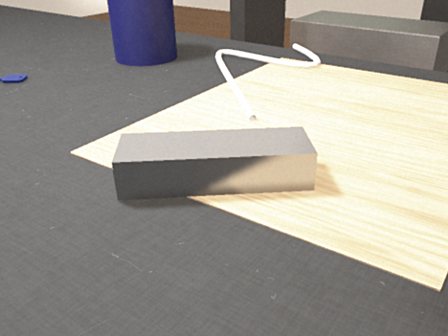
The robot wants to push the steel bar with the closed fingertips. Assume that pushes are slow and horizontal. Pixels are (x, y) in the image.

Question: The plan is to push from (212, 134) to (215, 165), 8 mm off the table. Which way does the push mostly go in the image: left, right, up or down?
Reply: down

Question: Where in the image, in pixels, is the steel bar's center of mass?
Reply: (215, 161)

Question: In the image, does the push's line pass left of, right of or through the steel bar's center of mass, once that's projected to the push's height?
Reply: Through it

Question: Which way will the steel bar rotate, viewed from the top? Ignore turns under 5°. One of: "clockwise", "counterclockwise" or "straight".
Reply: straight
